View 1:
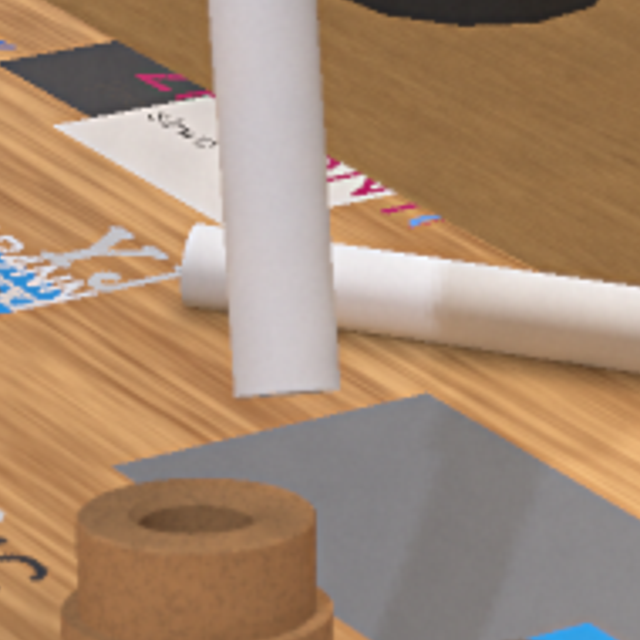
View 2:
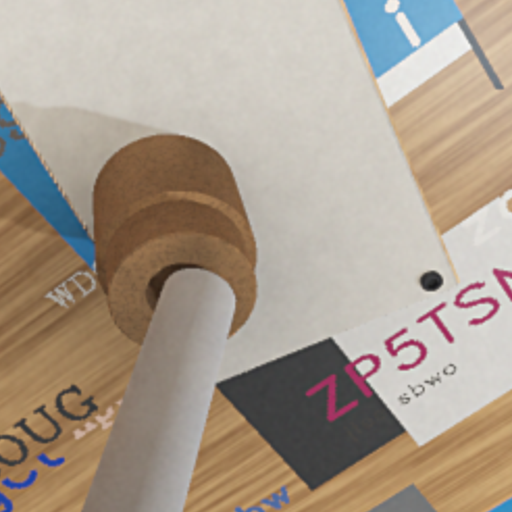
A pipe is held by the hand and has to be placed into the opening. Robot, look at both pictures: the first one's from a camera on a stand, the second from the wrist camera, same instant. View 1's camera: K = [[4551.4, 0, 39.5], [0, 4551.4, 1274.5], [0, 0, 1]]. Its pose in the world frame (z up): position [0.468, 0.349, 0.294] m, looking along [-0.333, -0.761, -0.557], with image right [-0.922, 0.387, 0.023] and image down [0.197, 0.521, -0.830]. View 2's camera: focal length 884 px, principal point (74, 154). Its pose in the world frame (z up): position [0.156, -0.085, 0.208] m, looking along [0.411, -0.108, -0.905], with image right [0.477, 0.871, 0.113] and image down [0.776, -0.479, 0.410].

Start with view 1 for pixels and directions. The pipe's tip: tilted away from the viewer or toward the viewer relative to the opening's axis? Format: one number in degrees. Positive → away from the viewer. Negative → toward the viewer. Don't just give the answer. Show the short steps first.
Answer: If it were straight, the pipe would be seen about 74° from end-on
It's seen about 92° from end-on
Its tail end leans 92 - 74 = 18° away from the viewer, so its tip points toward the viewer
Answer: -18
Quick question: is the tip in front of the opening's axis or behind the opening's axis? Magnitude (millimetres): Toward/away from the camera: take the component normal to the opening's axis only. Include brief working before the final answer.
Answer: View 1: tip at (287, 393), opening at (196, 513)
View 2: tip at (199, 297), opening at (182, 296)
Let g be the gap along the axis, d the offset away from view 1's camera, and s the offset to the right in view 1
s ≈ 10.7 mm
In view 1 it looks 13.5 mm out along the axis: 0.95 g + 0.31 d = 13.5
In view 2 it looks 2.7 mm across the axis (right is positive): -0.99 d + 0.14 s = 2.7
Solving: g = 14.6 mm, d = -1.2 mm
Answer: In front, 1.2 mm
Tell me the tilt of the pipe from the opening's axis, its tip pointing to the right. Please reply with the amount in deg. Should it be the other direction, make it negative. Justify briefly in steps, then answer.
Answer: Tip at (287, 393)
30 mm back along its center line: (270, 128)
If it were straight, that would be at (287, 133)
The difference has a component of 16.3 px to the left
At about 8.8 px/mm, that's 16.3 / 8.8 = 1.9 mm
Its tail end leans asin(1.9 / 30) = 4° that way, so its tip points to the right
Answer: 4
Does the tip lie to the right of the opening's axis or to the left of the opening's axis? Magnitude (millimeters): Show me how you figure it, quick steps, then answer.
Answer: Tip at (287, 393), opening at (196, 513)
Gap along the axis ≈ 14.6 mm
Pushed straight in, it lands at (287, 515)
Its miss has a component of 91.4 px to the right
Scale that way ≈ 8.53 px/mm
Offset = 91.4 / 8.53 = 10.7 mm
Answer: Right, 10.7 mm
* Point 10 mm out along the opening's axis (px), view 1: (195, 430)
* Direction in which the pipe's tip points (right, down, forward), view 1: [0.07, 0.99, 0.14]
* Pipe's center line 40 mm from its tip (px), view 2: (138, 492)
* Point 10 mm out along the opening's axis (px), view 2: (188, 330)
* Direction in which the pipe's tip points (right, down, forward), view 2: [0.31, -0.51, 0.80]
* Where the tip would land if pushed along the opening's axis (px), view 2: (188, 248)
